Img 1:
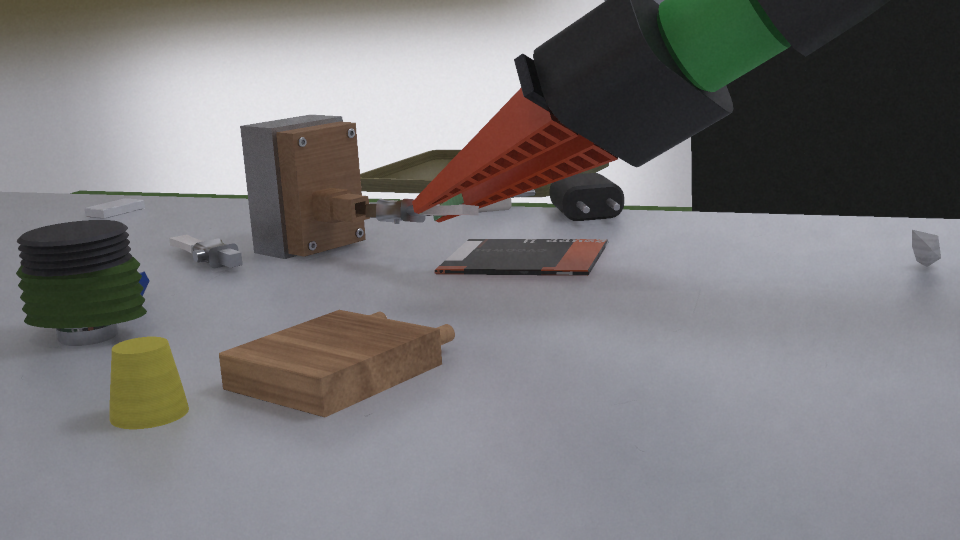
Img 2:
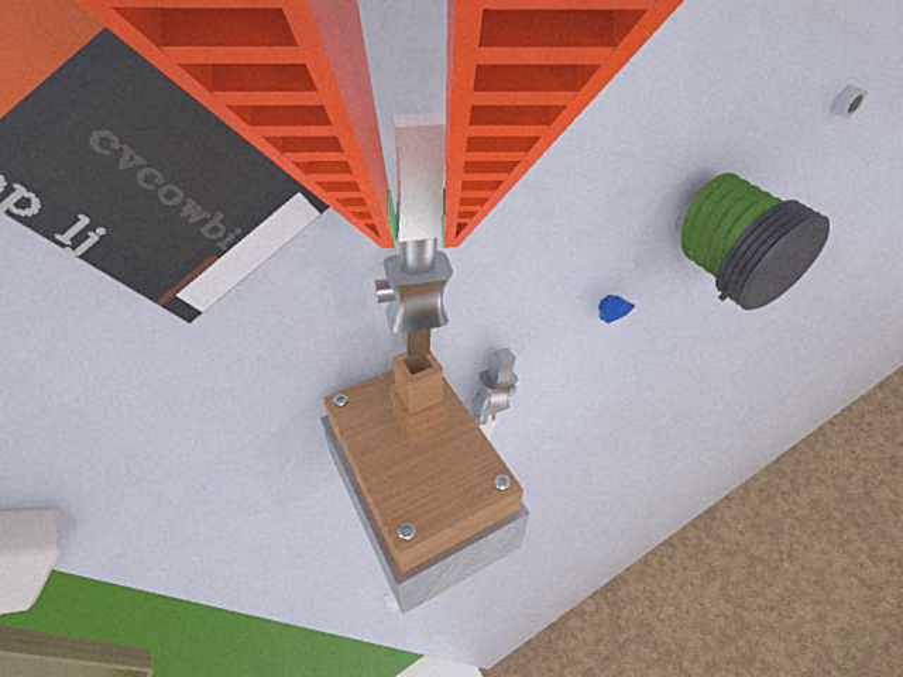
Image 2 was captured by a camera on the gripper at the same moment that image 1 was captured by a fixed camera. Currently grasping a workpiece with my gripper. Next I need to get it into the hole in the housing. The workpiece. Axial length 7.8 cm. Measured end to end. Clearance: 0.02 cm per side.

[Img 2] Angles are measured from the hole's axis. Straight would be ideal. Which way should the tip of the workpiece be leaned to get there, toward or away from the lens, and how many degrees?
Toward the lens, 5.3°
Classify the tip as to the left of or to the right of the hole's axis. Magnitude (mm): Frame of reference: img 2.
left, 0.2 mm
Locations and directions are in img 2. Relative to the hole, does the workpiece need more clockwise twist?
No.
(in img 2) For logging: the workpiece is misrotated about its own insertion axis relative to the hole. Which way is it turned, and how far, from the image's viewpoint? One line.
clockwise 14.6 degrees
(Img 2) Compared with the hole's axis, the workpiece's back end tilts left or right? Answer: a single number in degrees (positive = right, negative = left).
2.9
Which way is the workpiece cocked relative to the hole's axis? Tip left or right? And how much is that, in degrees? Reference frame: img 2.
left, 2.9°
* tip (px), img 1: (370, 211)
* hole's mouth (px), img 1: (360, 209)
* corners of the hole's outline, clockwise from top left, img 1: (354, 203), (365, 201), (366, 214), (355, 217)
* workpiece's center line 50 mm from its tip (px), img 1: (432, 210)
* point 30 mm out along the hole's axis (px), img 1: (397, 214)
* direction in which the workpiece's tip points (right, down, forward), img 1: [-0.72, -0.03, 0.70]
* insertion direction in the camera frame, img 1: [-0.73, -0.13, 0.67]
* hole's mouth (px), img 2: (417, 363)
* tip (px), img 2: (416, 346)
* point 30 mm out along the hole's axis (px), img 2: (413, 296)
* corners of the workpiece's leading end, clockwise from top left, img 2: (402, 339), (424, 335), (429, 353), (407, 356)
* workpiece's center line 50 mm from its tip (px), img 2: (419, 224)
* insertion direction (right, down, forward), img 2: [-0.01, 0.70, 0.72]
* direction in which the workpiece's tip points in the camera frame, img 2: [-0.07, 0.63, 0.77]
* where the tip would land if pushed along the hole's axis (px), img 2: (417, 362)
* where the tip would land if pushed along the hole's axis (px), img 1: (360, 209)
